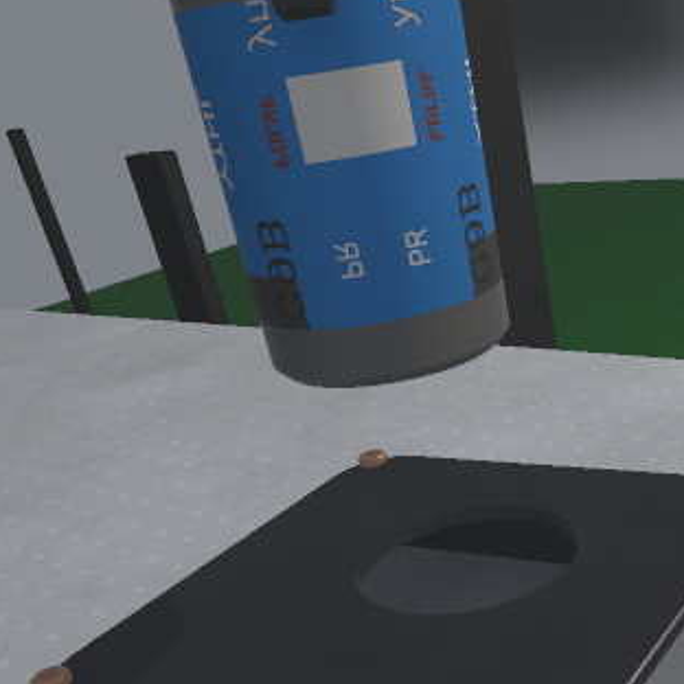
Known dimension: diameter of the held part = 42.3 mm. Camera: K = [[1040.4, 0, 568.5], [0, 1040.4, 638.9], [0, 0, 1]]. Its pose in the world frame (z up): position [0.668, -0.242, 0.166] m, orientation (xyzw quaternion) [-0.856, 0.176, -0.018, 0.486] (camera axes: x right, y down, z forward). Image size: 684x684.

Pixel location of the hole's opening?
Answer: (467, 555)

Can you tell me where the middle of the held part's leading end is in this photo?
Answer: (393, 350)

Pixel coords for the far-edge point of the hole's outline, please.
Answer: (456, 510)

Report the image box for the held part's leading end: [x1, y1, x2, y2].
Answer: [287, 318, 499, 388]

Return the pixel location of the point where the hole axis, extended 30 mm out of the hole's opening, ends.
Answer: (436, 412)

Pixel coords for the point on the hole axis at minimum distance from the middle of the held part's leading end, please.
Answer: (422, 345)

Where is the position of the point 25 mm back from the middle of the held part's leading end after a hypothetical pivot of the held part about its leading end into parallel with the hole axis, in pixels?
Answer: (359, 202)

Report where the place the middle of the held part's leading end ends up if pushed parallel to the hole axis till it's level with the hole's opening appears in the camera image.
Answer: (442, 559)

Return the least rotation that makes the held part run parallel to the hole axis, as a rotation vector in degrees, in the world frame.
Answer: [0, -1, 0]

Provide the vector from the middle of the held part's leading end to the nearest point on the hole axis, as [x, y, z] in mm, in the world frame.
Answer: [5.0, -1.0, 0.0]

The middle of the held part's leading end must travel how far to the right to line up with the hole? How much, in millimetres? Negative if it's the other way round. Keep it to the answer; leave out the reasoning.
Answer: +5.1

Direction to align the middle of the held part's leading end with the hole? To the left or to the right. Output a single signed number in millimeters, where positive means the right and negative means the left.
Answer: +5.1

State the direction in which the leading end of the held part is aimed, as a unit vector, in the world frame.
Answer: [-0.01, 0.00, -1.00]
